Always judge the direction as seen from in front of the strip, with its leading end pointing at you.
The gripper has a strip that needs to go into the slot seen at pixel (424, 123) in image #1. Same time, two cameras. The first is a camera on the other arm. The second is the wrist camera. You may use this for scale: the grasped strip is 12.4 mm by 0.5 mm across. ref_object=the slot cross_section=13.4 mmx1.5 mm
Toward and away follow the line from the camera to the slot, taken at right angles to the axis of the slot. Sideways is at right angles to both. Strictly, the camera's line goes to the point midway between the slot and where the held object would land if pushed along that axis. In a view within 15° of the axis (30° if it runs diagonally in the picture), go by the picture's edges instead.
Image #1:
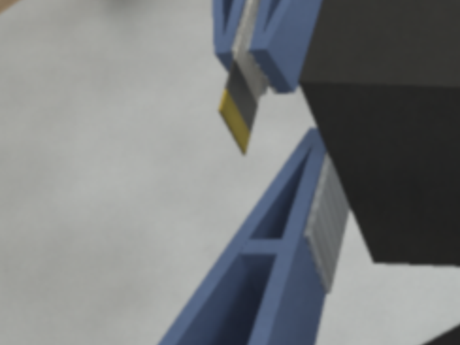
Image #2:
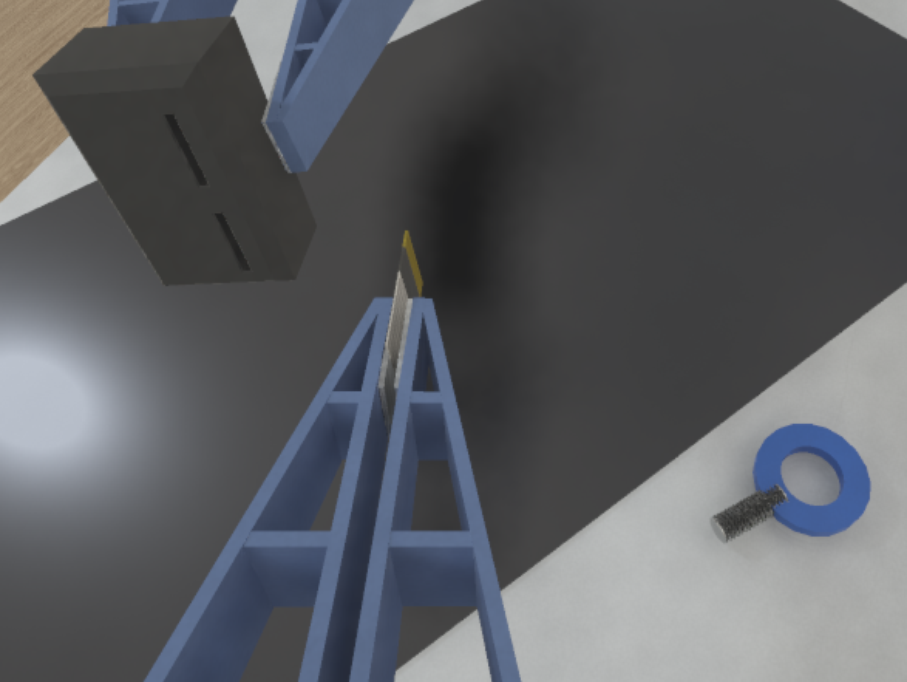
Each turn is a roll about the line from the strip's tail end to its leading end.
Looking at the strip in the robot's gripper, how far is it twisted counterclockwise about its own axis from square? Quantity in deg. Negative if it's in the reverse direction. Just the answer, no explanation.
-7.1
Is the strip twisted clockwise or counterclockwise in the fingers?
Clockwise
